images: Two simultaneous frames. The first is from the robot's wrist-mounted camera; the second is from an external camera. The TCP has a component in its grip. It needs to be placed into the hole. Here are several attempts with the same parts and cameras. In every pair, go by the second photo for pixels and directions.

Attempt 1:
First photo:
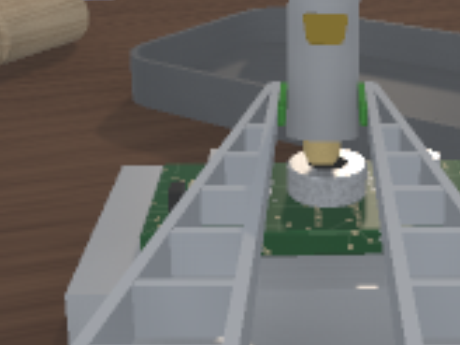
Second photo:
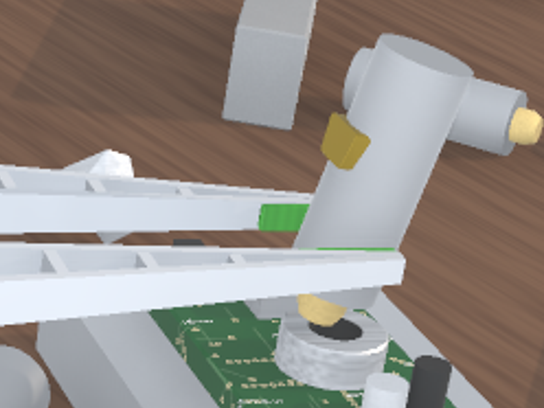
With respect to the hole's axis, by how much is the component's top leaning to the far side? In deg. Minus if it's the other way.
5

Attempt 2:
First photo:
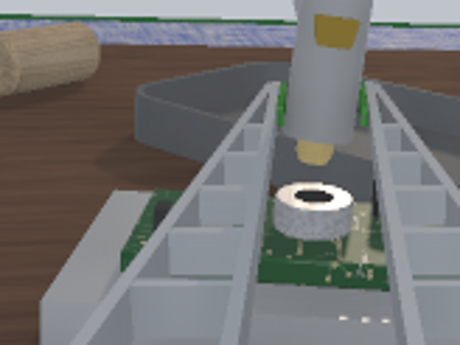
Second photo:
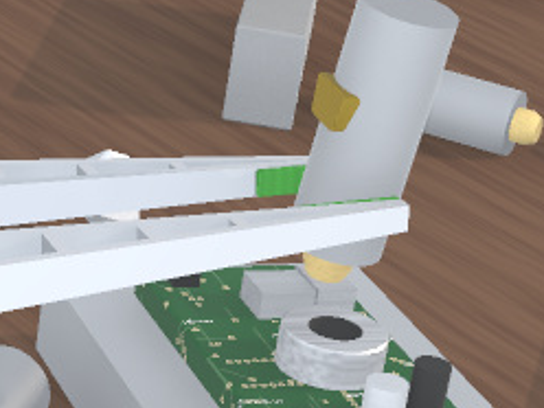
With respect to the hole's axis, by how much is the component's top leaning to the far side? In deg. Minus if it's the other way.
-1

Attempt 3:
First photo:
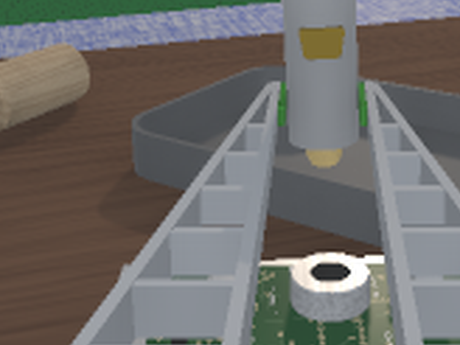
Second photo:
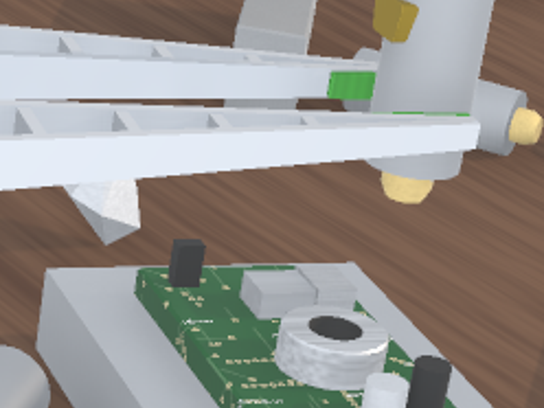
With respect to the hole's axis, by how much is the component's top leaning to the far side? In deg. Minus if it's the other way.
1

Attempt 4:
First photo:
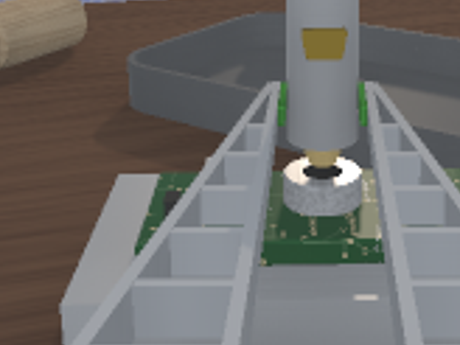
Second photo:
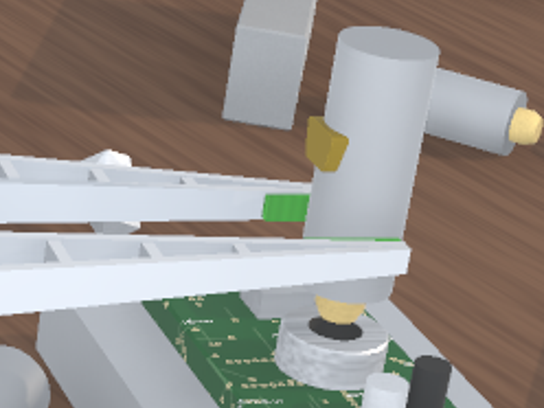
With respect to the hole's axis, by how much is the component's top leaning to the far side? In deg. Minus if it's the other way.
0
